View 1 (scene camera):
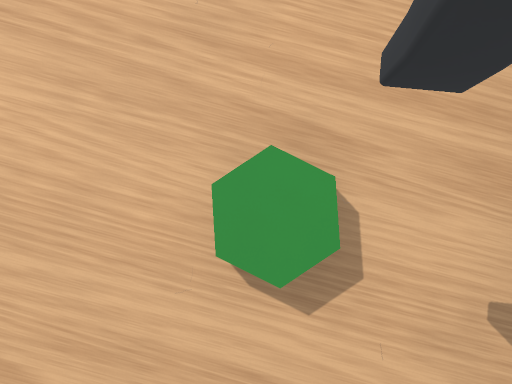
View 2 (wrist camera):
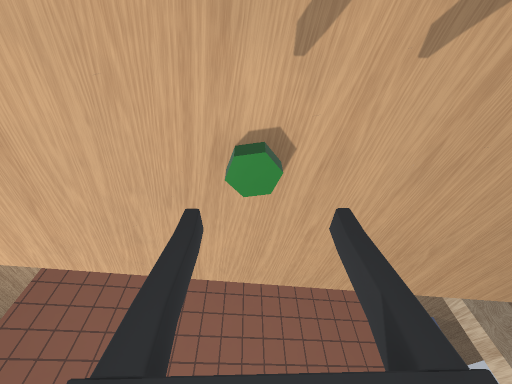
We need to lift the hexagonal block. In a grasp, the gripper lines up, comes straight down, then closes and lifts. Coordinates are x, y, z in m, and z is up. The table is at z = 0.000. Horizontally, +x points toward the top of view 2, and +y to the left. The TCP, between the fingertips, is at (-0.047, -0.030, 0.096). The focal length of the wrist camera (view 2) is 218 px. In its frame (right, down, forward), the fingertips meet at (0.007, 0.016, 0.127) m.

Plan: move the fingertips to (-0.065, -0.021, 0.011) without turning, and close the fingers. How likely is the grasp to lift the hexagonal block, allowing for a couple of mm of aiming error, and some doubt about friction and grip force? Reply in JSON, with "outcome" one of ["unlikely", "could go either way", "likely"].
{"outcome": "likely"}

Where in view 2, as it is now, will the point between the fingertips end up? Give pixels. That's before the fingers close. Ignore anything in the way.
(252, 165)

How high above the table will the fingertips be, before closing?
0.011 m

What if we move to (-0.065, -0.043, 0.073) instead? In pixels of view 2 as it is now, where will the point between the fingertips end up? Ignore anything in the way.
(283, 212)

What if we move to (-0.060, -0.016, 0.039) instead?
(246, 178)
